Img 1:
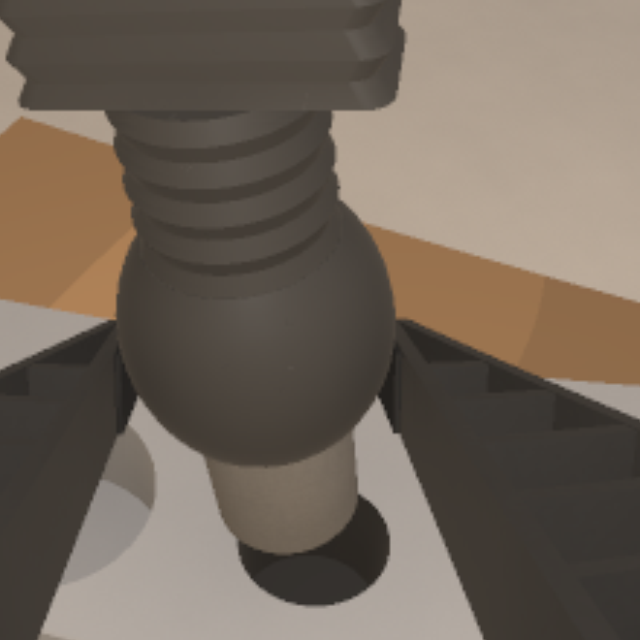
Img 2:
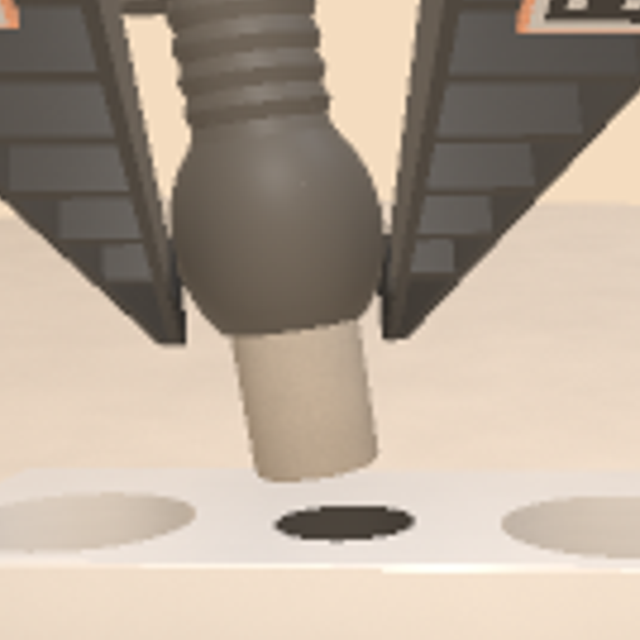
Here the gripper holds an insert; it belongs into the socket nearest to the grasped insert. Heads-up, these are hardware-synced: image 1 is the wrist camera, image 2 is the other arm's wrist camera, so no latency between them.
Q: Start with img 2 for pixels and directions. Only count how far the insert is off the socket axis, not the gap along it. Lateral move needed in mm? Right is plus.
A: 4.3 mm
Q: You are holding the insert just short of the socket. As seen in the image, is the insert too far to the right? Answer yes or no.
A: No
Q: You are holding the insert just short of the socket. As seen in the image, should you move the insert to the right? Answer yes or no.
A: Yes
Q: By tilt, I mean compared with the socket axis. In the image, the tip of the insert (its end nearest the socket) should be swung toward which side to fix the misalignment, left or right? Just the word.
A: left
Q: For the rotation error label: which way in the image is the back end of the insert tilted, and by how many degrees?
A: Left, 7°
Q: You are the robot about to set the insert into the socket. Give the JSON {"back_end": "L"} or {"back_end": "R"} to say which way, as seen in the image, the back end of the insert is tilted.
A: {"back_end": "L"}
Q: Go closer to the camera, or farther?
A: Closer.
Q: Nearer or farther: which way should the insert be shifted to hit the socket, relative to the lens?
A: Nearer
